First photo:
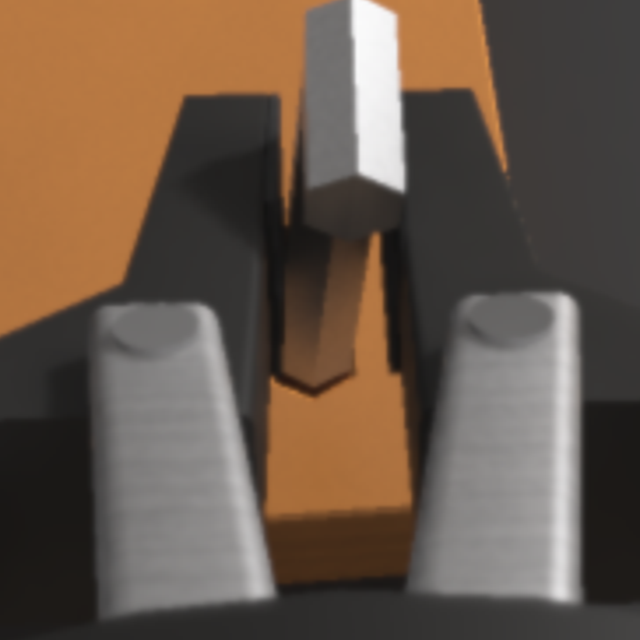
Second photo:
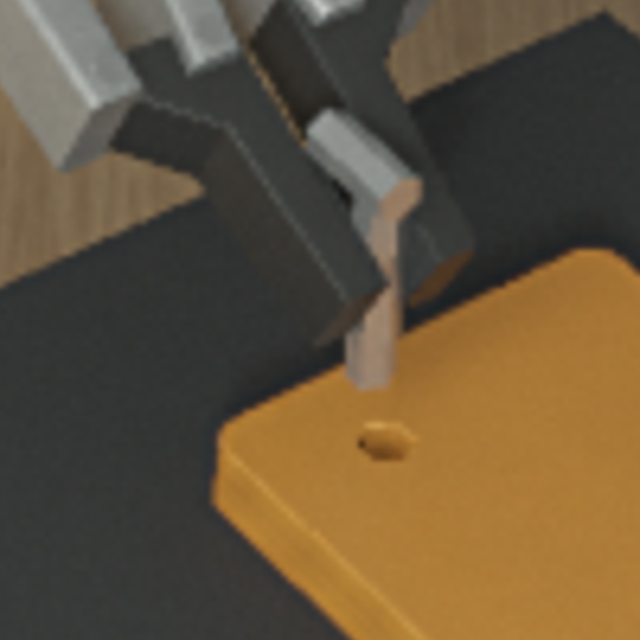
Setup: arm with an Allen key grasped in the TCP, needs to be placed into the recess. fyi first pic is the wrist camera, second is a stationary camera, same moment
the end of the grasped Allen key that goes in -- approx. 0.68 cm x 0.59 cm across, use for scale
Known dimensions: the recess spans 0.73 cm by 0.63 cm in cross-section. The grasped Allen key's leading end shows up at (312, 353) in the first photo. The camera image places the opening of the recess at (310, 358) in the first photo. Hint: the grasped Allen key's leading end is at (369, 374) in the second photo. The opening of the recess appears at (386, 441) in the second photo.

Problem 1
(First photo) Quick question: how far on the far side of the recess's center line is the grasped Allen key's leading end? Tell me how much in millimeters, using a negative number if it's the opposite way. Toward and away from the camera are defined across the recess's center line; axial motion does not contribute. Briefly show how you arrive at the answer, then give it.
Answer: The first photo: lower end at (312, 353), recess at (310, 358)
The second photo: lower end at (369, 374), recess at (386, 441)
Let g be the gap along the axis, d the offset away from the first photo's camera, and s the offset to the right in the first photo
s ≈ 0.1 mm
In the first photo it looks 0.4 mm out along the axis: 0.56 g + 0.83 d = 0.4
In the second photo it looks 8.2 mm out along the axis: 0.73 g - 0.48 d - 0.49 s = 8.2
Solving: g = 8.0 mm, d = -4.9 mm
=> -4.9
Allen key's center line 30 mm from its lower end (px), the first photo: (345, 97)
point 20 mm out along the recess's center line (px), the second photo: (406, 326)
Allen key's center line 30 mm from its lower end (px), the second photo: (381, 201)
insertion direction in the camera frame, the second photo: [-0.05, 0.61, 0.79]
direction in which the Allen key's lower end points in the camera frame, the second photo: [0.03, 0.57, 0.82]
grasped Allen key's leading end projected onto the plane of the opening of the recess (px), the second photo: (361, 419)
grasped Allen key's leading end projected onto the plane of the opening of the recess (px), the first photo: (314, 408)

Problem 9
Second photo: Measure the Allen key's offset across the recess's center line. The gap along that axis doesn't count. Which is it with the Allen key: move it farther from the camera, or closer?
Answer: Move it closer to the camera, 3.4 mm.

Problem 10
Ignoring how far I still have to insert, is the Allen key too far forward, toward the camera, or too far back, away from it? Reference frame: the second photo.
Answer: It's too far back.
